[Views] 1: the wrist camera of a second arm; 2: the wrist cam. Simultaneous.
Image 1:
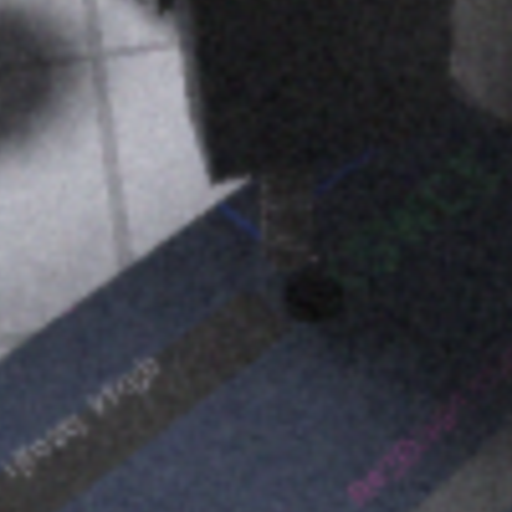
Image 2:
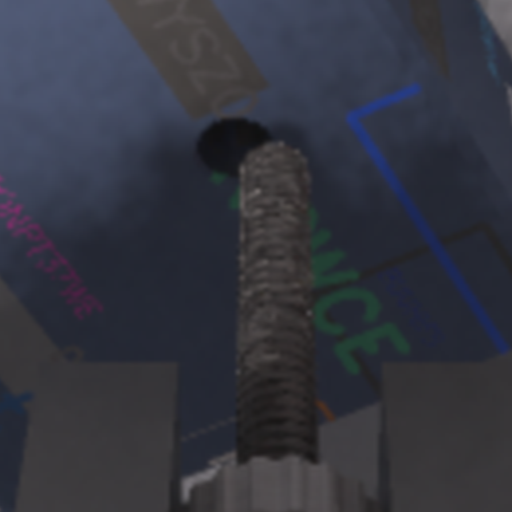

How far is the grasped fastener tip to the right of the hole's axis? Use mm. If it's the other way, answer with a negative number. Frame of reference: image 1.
-2
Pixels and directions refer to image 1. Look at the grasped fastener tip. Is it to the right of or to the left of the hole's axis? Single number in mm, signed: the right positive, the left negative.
-2
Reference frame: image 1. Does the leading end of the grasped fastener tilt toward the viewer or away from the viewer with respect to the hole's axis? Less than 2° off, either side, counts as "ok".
ok
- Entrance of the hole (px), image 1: (314,296)
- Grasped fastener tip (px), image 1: (290,251)
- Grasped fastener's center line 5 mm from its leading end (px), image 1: (288,215)
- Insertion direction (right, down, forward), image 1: [0.05, 0.73, 0.68]
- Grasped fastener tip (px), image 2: (274,168)
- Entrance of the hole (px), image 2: (234,150)
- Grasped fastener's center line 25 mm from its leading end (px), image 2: (277,458)
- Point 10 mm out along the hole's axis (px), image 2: (231,247)
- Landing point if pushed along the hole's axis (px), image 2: (274,136)
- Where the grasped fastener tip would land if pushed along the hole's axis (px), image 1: (291,275)
